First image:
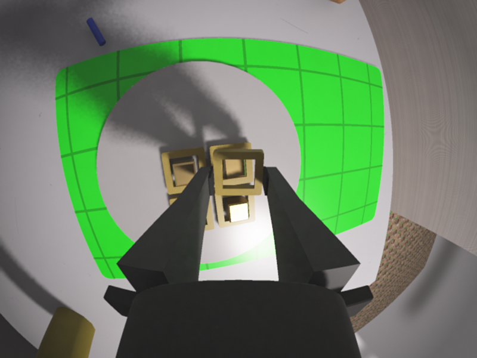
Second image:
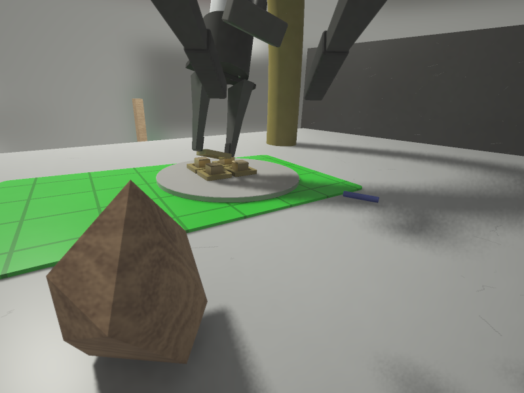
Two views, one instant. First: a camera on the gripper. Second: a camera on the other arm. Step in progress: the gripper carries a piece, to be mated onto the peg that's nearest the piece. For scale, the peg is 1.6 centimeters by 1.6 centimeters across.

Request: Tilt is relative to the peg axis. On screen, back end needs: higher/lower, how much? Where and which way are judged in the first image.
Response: Higher, 14°
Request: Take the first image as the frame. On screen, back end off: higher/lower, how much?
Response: Lower, 14°
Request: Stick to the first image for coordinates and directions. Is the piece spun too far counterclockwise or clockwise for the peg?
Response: Clockwise
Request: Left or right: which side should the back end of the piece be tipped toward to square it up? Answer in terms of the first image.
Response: Right
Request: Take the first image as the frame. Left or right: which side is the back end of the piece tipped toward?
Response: Left
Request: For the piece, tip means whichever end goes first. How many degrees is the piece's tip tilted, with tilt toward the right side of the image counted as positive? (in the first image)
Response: 14°
